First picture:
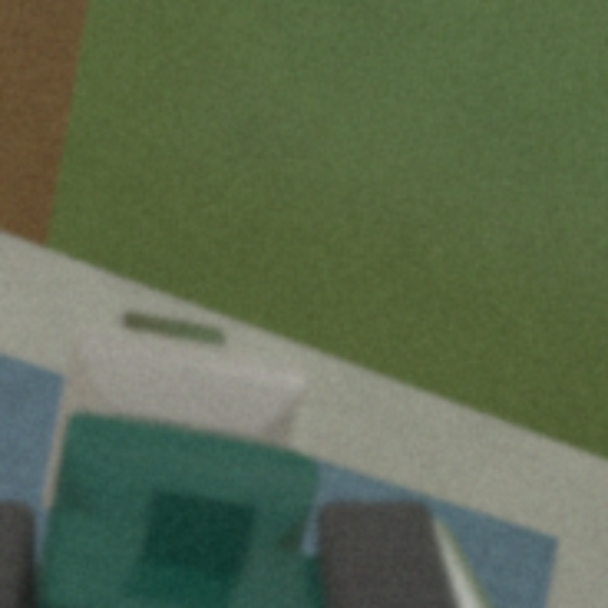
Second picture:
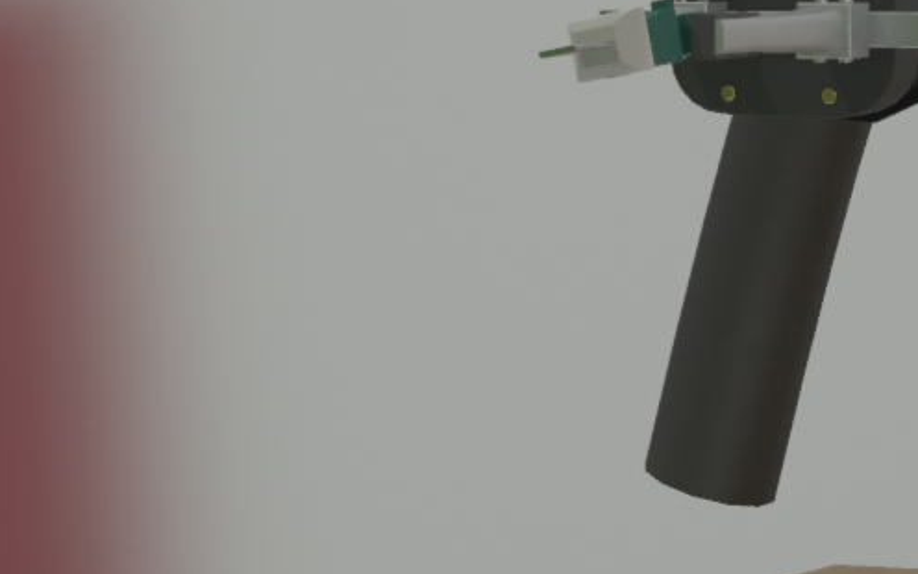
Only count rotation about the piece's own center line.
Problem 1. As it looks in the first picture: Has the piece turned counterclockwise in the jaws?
No
